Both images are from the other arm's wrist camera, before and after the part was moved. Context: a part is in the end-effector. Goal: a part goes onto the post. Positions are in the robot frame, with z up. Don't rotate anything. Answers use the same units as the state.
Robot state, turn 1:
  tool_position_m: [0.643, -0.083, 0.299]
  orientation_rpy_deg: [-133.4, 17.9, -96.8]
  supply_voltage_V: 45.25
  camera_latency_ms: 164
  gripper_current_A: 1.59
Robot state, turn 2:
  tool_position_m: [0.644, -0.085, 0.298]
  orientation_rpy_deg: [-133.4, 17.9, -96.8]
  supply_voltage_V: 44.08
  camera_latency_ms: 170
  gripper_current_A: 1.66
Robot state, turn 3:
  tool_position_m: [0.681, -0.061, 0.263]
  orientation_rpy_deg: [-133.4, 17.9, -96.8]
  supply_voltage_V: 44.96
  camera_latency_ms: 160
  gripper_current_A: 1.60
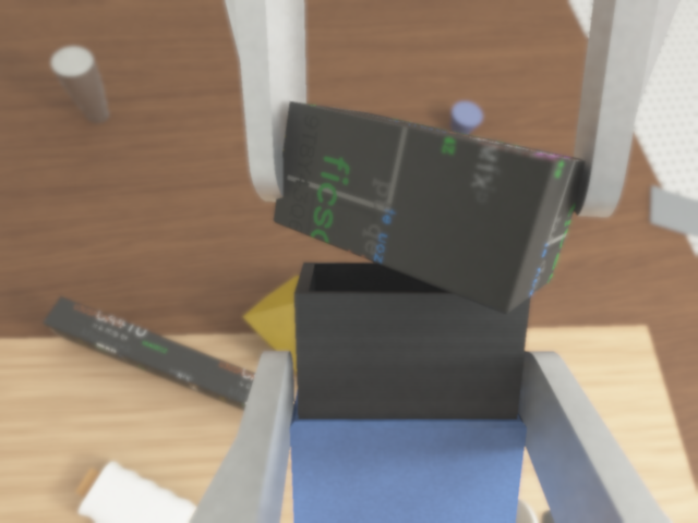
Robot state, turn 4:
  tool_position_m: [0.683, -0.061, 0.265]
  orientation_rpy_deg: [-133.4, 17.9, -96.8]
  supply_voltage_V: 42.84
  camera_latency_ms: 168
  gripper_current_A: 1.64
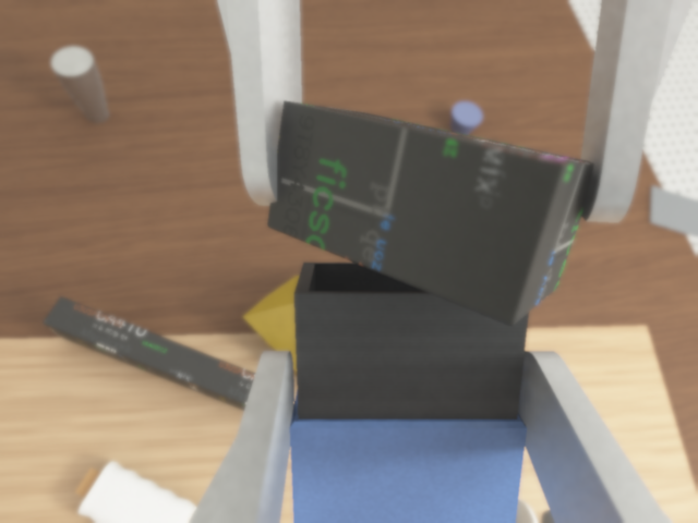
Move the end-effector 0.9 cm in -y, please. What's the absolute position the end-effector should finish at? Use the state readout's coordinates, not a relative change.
[0.683, -0.070, 0.265]
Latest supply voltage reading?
42.84 V
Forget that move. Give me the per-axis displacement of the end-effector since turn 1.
[0.040, 0.022, -0.034]
